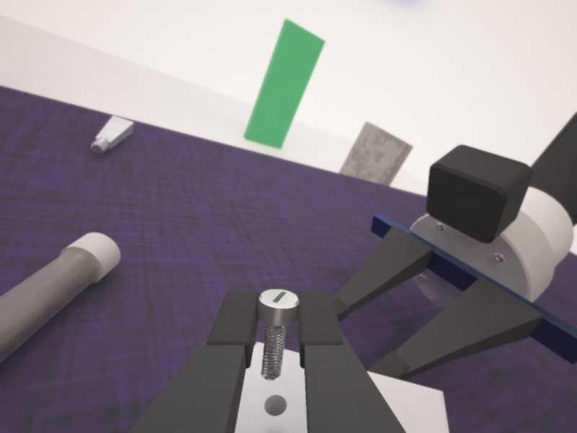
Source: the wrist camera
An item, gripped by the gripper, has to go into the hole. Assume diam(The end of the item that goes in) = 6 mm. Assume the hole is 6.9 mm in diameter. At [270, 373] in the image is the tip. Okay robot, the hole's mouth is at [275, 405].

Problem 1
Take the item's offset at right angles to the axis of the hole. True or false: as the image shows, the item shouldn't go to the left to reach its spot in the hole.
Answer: True

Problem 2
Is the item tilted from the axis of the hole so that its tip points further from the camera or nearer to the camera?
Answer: nearer

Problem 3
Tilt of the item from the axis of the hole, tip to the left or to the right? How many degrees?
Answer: left, 7 deg

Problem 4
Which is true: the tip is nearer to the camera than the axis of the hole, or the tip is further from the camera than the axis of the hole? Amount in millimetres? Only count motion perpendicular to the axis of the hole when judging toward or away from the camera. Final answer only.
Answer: 0 mm

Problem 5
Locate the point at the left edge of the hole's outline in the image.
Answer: [264, 405]

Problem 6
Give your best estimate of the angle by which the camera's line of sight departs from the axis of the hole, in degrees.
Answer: 39 deg

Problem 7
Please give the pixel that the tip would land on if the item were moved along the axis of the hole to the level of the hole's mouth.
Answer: [271, 404]

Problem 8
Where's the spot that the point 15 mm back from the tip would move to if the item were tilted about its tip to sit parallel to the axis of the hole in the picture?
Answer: [269, 330]
